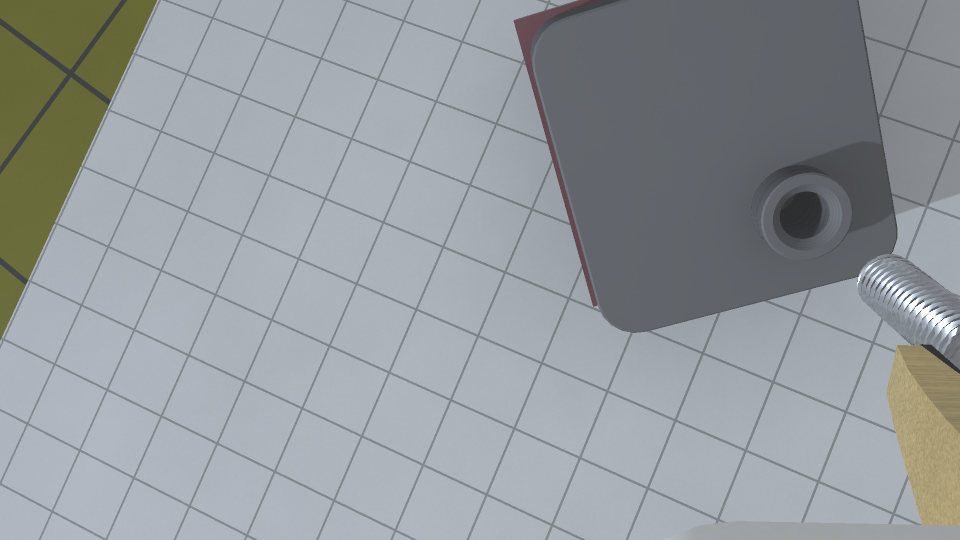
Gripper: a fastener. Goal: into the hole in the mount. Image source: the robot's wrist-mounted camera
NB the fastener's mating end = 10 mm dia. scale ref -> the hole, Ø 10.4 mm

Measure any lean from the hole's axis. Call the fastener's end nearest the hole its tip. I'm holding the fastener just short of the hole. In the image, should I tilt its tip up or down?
Down

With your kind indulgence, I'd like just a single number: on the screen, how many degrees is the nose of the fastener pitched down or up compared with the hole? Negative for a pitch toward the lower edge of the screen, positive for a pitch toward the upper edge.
+4°

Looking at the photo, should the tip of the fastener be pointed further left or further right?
It should be pointed further right.

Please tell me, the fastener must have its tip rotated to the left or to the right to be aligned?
To the right.

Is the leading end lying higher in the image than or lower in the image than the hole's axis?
Lower

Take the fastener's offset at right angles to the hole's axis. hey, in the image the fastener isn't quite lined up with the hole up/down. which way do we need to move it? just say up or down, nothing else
up
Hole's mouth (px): (807, 217)
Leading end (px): (884, 279)
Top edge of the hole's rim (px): (810, 193)
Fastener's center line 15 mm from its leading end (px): (927, 315)
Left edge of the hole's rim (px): (782, 217)
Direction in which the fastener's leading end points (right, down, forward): [-0.02, -0.36, 0.93]
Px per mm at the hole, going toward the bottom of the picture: 4.6
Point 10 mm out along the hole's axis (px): (822, 229)
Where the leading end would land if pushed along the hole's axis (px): (811, 221)
